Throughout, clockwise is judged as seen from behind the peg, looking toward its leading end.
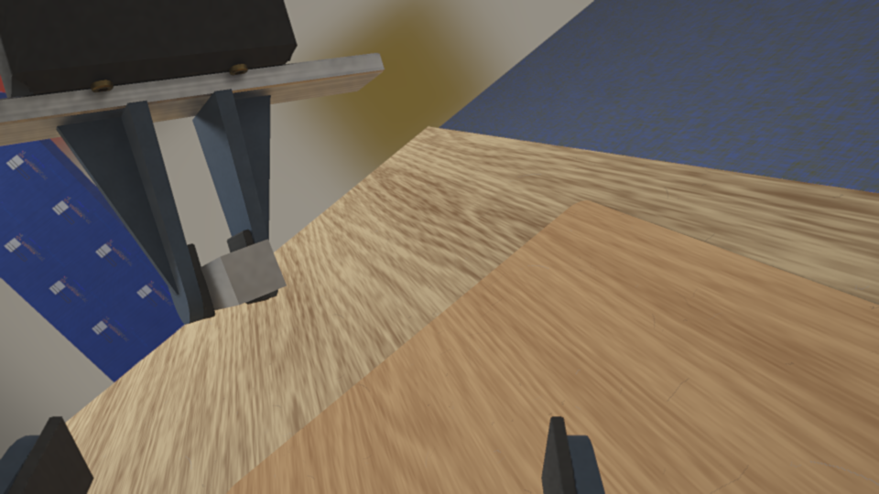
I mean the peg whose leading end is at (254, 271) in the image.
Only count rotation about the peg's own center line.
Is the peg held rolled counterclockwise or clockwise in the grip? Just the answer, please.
clockwise
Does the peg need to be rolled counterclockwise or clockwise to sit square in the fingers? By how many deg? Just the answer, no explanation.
counterclockwise, 4.8°
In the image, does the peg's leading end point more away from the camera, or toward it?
toward
